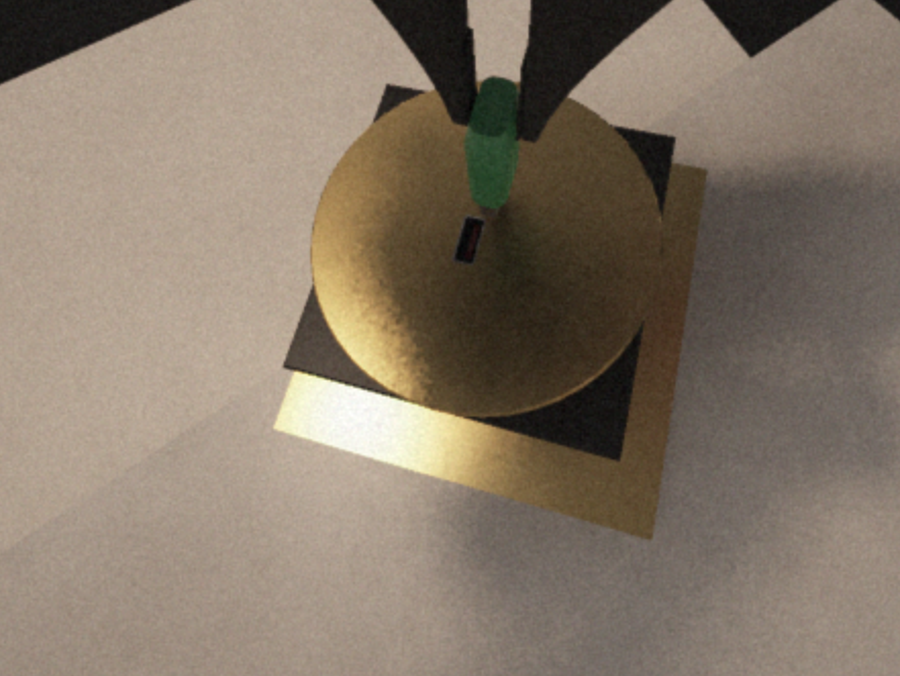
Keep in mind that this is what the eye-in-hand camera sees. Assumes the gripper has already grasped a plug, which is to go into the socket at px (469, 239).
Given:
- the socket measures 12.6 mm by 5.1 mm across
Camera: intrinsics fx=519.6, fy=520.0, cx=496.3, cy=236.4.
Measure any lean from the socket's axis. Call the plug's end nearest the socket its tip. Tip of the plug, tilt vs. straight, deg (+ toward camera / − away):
-2°
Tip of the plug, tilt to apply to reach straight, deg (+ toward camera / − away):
2°
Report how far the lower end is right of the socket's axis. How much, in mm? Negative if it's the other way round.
9.7
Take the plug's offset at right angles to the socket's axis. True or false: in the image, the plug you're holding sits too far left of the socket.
False
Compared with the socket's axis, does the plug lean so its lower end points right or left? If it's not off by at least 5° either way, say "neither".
neither
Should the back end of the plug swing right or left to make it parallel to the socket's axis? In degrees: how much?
Left, 4°
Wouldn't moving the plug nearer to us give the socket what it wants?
Yes
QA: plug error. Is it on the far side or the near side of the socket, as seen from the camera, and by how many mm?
Far side, 7.9 mm
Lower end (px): (494,195)
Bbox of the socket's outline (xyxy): [453, 216, 484, 264]
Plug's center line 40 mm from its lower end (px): (493,117)
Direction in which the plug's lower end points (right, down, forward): [0.00, 0.29, 0.96]
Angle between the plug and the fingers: 0°
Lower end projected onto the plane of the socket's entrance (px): (496,203)
